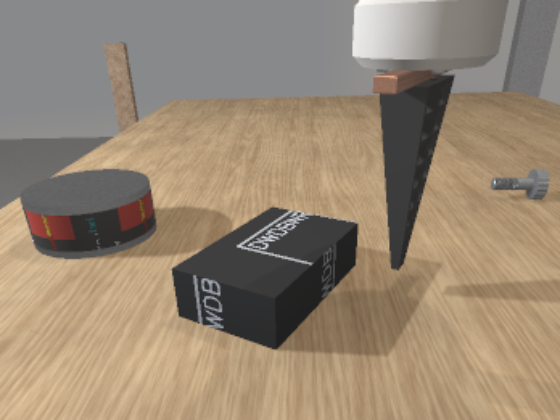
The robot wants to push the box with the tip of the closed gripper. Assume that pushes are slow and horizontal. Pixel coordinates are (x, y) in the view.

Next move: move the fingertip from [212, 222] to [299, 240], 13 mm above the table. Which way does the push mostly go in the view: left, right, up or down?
right

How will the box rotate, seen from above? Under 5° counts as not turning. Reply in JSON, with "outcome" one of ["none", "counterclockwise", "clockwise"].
{"outcome": "clockwise"}
